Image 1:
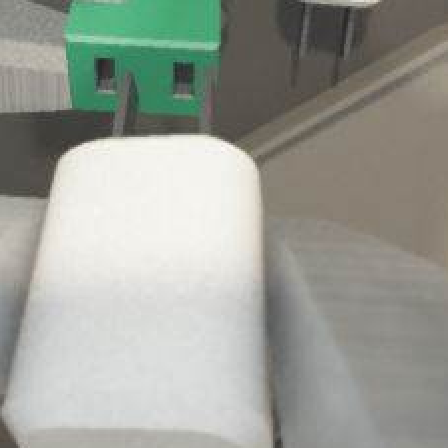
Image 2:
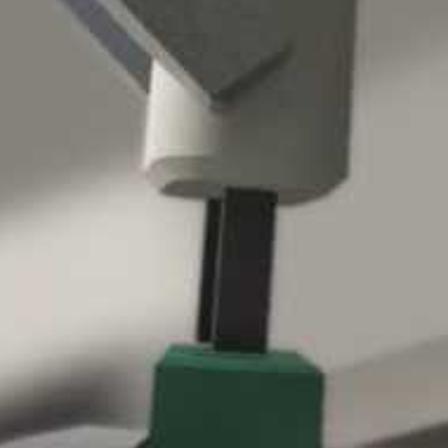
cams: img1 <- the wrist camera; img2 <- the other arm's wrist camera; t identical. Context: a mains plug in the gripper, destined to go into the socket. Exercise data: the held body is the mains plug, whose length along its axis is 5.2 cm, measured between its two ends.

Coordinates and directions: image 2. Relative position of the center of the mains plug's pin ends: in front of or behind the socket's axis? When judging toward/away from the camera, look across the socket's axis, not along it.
Behind
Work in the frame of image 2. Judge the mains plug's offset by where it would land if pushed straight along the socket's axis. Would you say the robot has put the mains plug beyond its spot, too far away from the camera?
Yes
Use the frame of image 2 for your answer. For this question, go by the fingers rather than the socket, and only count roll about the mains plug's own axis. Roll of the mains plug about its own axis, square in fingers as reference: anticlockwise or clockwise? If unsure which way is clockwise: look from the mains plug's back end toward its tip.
Anticlockwise
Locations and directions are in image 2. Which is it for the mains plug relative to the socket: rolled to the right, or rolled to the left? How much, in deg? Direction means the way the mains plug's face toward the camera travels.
9.9° right
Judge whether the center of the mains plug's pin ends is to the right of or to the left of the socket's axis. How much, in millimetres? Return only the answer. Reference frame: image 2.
0.4 mm left
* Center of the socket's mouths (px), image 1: (144,78)
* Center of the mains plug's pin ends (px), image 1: (170,79)
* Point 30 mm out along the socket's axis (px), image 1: (121,251)
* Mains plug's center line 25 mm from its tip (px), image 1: (157,219)
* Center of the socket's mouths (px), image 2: (231,352)
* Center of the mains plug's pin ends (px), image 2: (228,348)
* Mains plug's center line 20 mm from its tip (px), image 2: (240,185)
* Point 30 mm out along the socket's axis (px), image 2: (247,100)
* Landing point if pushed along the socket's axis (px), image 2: (228,350)
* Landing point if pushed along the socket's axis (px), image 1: (170,78)
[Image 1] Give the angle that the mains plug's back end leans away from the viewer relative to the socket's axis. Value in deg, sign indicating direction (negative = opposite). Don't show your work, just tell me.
0.5
